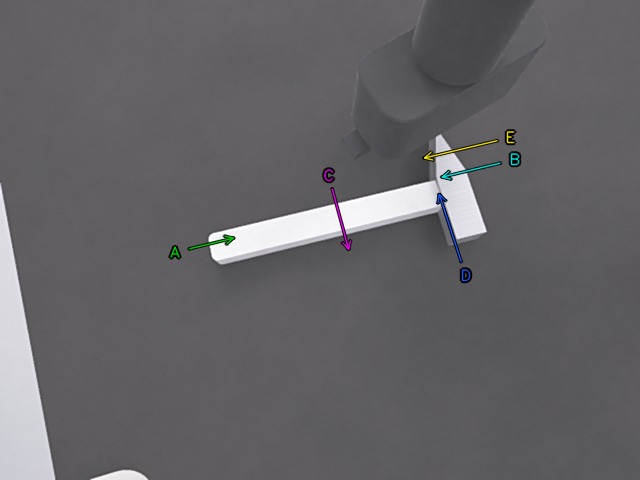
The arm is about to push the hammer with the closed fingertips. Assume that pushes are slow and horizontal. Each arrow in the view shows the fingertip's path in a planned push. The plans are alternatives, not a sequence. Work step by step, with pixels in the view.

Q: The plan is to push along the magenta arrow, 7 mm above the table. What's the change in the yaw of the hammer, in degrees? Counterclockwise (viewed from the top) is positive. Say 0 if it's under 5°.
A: Center of mass: (438, 198)
Path: (332, 188) to (348, 249)
Looking along the push, its line passes 78 mm right of the center of mass.
Pushing on the right turns it counterclockwise.
Answer: 25

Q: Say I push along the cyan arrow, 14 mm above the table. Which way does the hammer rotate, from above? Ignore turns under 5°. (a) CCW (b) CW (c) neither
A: Center of mass: (438, 198)
Path: (500, 163) to (442, 177)
Looking along the push, its line passes 15 mm right of the center of mass.
Pushing on the right turns it counterclockwise.
Answer: a
